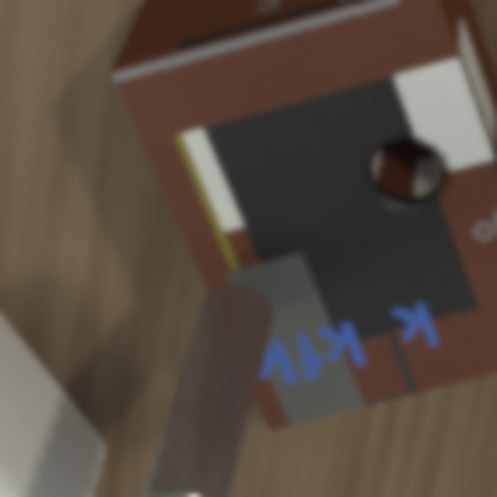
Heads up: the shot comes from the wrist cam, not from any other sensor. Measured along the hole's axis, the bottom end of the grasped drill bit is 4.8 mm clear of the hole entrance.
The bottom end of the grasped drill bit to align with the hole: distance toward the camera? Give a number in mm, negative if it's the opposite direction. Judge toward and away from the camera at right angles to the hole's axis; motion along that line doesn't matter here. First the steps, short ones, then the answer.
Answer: Leading end at (238, 310), hole at (408, 175)
Gap along the axis ≈ 4.8 mm
Pushed straight in, it lands at (243, 286)
Its miss has a component of 135.9 px away from the camera
Scale that way ≈ 7.12 px/mm
Offset = 135.9 / 7.12 = 19.1 mm
Final answer: 19.1
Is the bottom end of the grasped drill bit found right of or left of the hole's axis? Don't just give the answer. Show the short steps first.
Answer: Leading end at (238, 310), hole at (408, 175)
Gap along the axis ≈ 4.8 mm
Pushed straight in, it lands at (243, 286)
Its miss has a component of 142.1 px left
Scale that way ≈ 8.36 px/mm
Offset = 142.1 / 8.36 = 17.0 mm
Final answer: left
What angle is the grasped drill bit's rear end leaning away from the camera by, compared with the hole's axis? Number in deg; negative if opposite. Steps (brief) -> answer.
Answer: Leading end at (238, 310)
30 mm back along its center line: (189, 486)
If it were straight, that would be at (194, 485)
The difference has a component of 2.6 px away from the camera
At about 7.77 px/mm, that's 2.6 / 7.77 = 0.3 mm
Its rear end leans asin(0.3 / 30) = 1° that way, so its leading end points toward the camera
Final answer: 1
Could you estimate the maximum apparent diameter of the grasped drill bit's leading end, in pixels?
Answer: 58
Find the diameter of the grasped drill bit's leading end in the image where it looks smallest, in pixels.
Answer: 48
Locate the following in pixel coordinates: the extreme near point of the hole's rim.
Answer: (414, 142)
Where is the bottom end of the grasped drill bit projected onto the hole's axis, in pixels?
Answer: (406, 196)
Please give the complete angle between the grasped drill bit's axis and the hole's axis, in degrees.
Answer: 1
